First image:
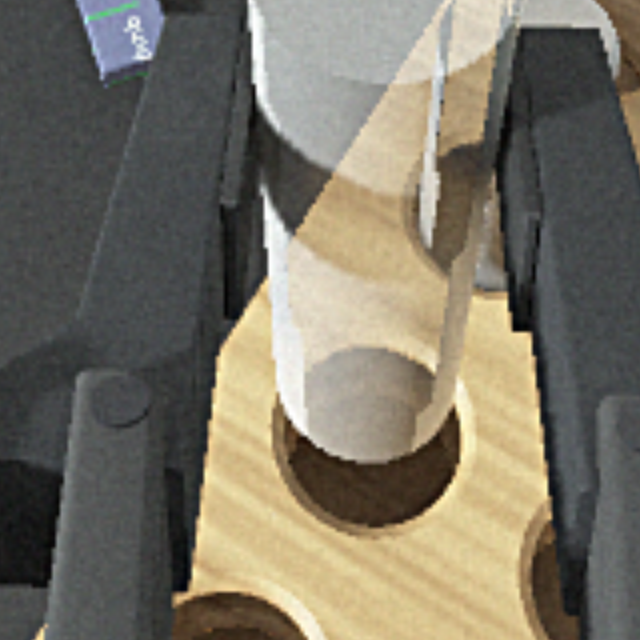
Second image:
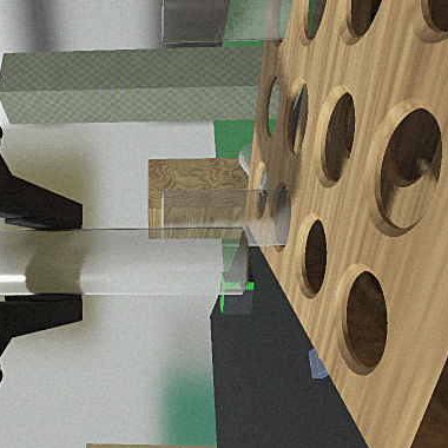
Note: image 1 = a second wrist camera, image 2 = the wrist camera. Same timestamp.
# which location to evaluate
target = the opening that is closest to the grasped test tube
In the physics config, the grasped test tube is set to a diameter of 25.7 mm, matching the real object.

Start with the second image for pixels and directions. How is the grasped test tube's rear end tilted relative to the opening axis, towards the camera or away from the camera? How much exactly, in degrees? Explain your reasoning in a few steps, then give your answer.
If it were straight, the grasped test tube would be seen about 78° from end-on
It's seen about 80° from end-on
Its rear end leans 80 - 78 = 2° away from the camera, so its tip points towards the camera
So: 2° away
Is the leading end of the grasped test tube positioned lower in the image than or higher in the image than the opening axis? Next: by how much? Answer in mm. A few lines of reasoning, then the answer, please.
Tip at [243, 260], opening at [309, 256]
Gap along the axis ≈ 24.4 mm
Pushed straight in, it lands at [309, 260]
Its miss has a component of 4.3 px down in the image
Scale that way ≈ 2.68 px/mm
Offset = 4.3 / 2.68 = 1.6 mm
So: 1.6 mm lower
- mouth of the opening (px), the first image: [373, 428]
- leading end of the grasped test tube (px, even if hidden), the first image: [366, 372]
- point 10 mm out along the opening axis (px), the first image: [374, 407]
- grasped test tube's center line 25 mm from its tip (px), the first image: [369, 297]
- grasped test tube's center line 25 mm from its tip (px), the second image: [176, 261]
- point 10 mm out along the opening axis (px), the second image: [282, 256]
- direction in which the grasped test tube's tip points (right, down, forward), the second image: [1.00, 0.00, -0.09]
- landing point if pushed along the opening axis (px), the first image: [363, 426]
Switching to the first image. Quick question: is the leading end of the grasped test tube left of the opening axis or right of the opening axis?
left
